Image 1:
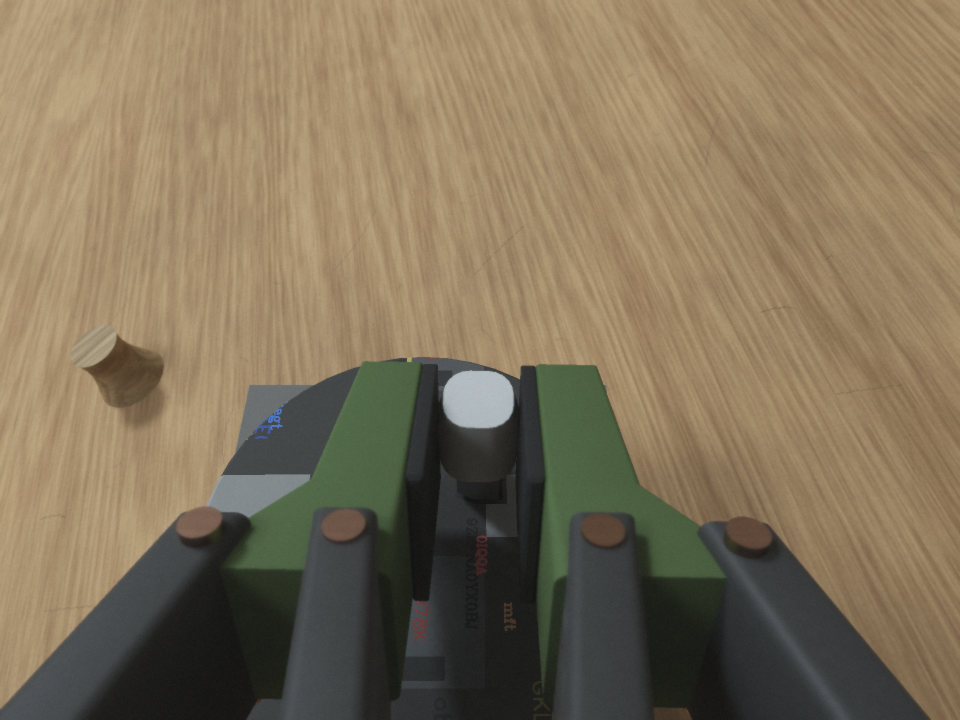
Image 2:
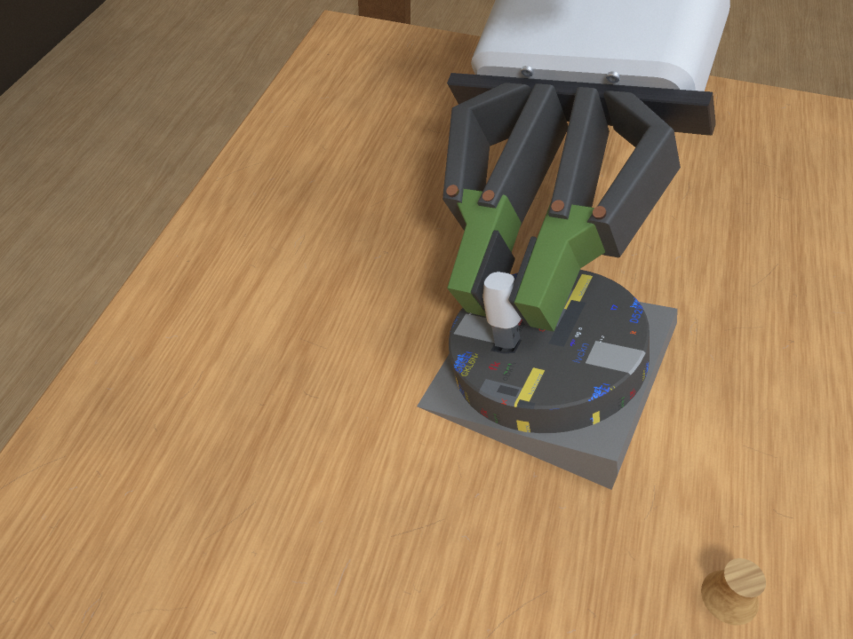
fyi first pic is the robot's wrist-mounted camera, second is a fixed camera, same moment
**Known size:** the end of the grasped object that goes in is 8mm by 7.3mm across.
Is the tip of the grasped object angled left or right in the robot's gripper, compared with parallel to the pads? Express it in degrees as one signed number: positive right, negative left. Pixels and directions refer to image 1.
0
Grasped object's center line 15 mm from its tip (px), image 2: [503, 312]
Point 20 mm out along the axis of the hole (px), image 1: [481, 426]
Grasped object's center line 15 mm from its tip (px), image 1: [478, 442]
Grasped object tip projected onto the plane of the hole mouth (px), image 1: [478, 481]
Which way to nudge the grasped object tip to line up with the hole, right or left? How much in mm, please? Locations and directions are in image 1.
0.5 mm right
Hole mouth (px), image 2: [506, 344]
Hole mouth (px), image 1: [481, 478]
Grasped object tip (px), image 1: [478, 478]
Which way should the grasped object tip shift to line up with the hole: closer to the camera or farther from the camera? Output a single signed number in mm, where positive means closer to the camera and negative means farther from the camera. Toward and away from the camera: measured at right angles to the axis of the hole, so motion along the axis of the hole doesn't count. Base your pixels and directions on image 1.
-0.5
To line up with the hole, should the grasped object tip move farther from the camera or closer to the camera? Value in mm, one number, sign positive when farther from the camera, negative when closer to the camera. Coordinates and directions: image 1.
0.5
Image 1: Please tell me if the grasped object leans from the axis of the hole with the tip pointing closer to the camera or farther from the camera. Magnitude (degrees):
2° farther
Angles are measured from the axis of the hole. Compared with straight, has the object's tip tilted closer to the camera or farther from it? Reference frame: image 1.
Farther from the camera.
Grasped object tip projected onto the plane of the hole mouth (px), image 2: [508, 343]
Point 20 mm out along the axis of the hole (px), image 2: [500, 305]
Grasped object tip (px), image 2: [508, 341]
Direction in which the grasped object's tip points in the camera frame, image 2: [0.18, 0.73, 0.66]
